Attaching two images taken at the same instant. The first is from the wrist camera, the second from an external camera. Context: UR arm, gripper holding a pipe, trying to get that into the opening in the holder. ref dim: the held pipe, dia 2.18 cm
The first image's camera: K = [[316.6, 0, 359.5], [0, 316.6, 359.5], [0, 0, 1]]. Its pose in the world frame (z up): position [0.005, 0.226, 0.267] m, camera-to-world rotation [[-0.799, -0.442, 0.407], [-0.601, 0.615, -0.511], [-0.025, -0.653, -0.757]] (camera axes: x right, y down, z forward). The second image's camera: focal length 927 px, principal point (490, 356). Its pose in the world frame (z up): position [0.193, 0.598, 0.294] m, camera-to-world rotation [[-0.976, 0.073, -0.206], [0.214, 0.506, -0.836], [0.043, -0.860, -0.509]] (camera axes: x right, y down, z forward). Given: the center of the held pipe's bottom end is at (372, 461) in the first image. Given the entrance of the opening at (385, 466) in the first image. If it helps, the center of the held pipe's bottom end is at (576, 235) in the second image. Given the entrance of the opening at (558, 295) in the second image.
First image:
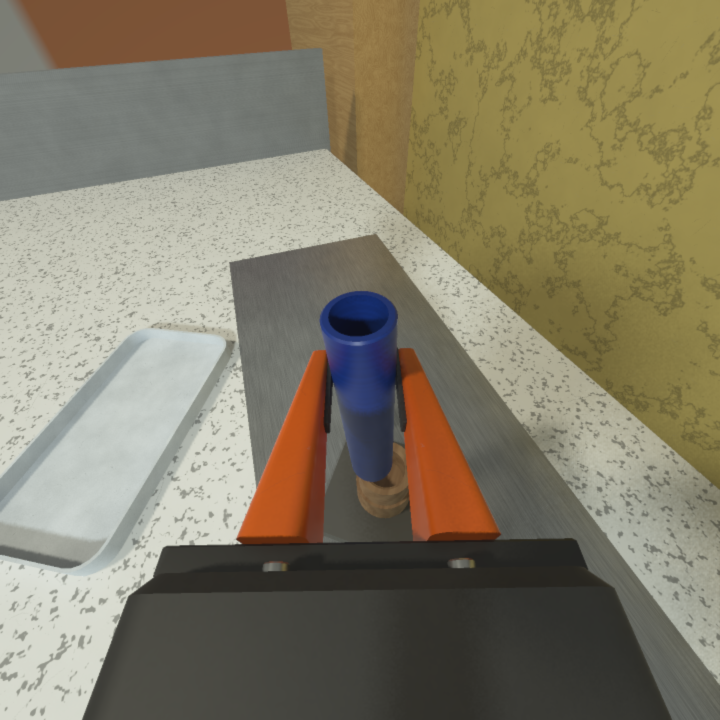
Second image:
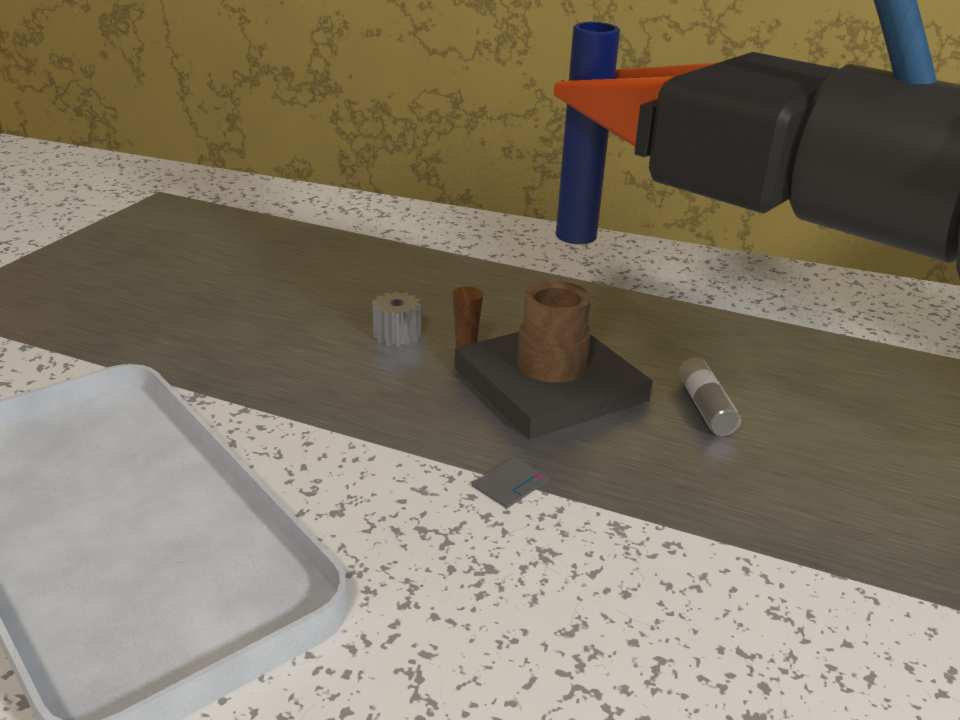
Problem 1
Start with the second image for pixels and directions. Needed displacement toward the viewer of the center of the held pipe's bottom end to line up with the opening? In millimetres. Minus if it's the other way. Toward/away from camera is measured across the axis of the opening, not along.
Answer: -16.4

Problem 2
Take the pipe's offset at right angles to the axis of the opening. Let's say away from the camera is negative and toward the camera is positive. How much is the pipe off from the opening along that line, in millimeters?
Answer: +16.4 mm

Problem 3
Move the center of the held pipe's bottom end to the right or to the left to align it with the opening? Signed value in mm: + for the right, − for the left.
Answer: -6.8

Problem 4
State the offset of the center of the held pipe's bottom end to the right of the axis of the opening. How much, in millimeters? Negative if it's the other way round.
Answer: +6.8

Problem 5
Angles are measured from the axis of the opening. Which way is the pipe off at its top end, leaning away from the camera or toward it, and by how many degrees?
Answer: Toward the camera, 3°

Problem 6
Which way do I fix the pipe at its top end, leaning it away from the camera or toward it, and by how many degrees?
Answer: Away from the camera, 3°

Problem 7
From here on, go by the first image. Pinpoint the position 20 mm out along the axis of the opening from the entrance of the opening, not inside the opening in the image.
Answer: (386, 453)

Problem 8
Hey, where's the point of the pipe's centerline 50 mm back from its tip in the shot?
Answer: (367, 414)

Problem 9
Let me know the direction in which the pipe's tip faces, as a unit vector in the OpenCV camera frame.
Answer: [0.07, 0.63, 0.77]

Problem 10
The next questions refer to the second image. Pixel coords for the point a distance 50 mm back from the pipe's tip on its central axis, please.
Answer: (585, 143)

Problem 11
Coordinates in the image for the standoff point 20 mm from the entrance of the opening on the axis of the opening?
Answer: (560, 262)

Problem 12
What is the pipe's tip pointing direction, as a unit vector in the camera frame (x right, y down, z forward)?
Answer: [-0.04, 0.83, 0.55]

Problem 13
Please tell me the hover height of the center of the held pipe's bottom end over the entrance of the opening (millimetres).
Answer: 44.1 mm

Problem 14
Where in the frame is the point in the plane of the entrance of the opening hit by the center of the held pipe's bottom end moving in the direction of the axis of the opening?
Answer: (569, 309)

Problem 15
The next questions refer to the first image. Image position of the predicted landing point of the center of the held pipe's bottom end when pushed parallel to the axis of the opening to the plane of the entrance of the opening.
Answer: (371, 489)

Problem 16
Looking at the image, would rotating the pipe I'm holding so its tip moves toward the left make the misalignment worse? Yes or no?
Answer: No

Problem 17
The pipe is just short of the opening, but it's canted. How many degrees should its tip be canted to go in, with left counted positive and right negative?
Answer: +2°

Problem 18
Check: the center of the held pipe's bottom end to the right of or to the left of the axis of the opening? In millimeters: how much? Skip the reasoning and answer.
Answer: Left, 8.3 mm

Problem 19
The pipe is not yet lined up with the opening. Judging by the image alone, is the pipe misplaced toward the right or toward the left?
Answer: Toward the left
